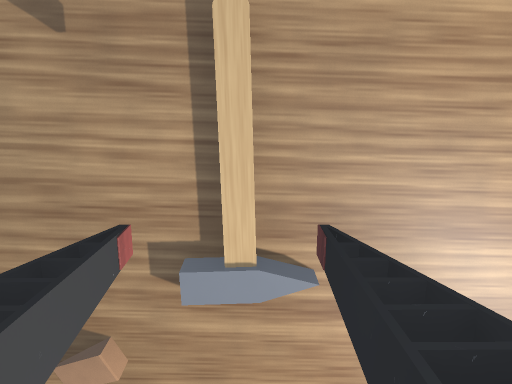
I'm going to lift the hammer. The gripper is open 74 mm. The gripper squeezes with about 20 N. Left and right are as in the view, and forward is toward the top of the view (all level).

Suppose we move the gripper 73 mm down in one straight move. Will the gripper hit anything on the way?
No.
